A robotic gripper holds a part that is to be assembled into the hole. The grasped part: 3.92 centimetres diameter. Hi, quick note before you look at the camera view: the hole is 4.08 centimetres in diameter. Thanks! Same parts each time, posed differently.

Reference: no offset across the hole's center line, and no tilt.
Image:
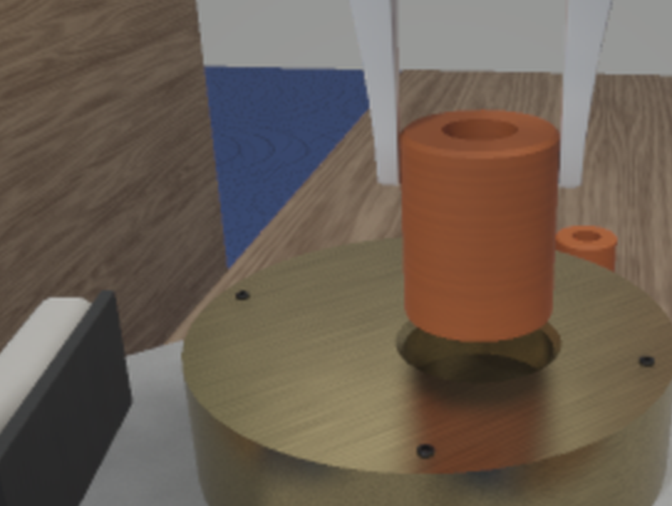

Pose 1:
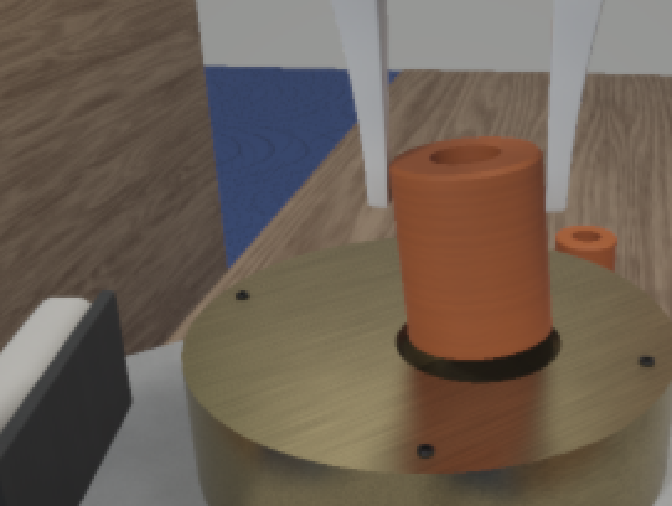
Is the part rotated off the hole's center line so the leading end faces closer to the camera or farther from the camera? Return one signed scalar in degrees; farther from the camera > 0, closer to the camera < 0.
-3
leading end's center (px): (480, 327)
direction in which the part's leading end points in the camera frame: [0.10, 0.92, 0.37]

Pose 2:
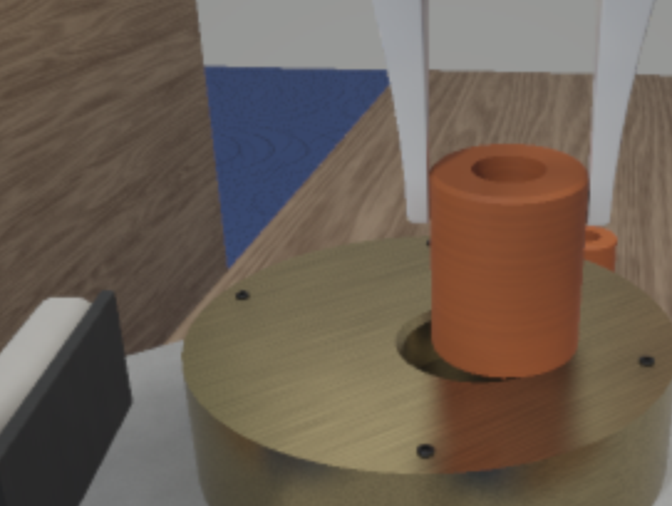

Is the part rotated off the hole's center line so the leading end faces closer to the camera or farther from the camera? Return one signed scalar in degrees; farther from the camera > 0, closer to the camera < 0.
+3
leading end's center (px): (504, 337)
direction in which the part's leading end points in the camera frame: [0.02, 0.88, 0.47]

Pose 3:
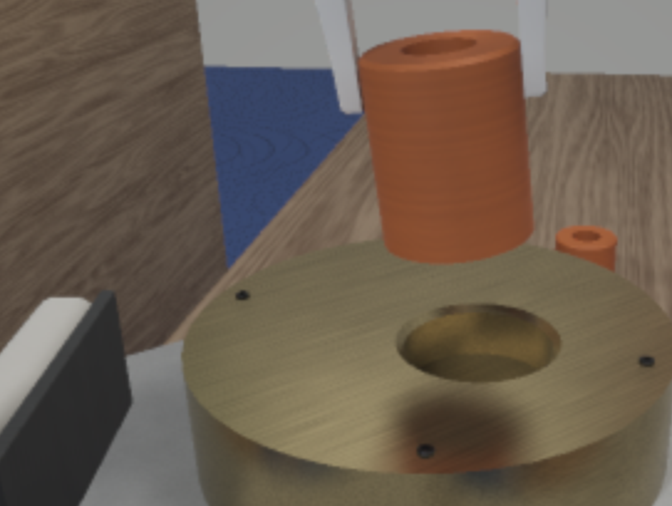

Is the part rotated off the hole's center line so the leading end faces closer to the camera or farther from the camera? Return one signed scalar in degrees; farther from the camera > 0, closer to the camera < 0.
0
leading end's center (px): (458, 232)
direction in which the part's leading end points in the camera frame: [0.11, 0.90, 0.42]

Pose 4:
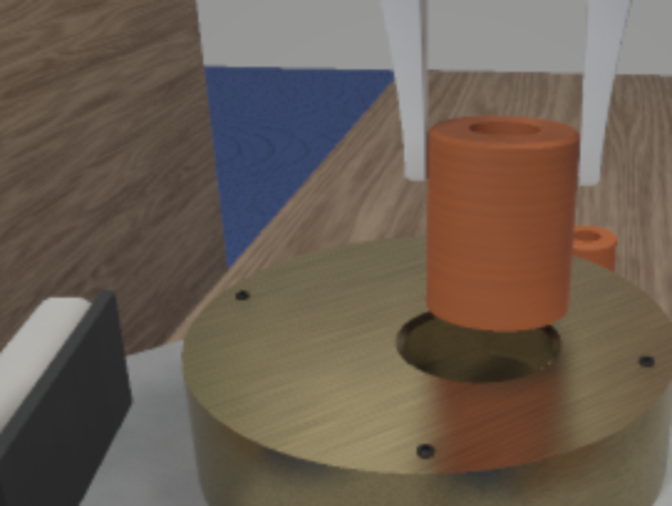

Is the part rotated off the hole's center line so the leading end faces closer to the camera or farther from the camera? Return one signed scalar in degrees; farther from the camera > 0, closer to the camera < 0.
-5
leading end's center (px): (497, 303)
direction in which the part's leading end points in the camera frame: [-0.01, 0.94, 0.35]

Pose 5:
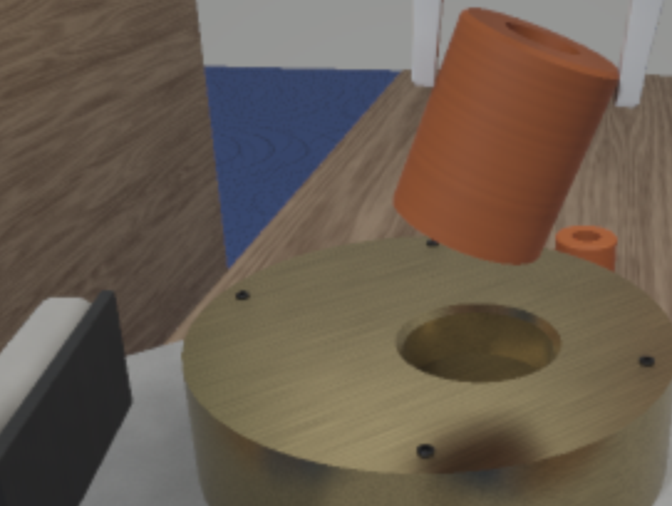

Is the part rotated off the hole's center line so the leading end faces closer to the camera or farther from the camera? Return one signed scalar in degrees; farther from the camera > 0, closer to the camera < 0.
-1
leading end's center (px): (467, 224)
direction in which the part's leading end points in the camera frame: [-0.34, 0.85, 0.41]
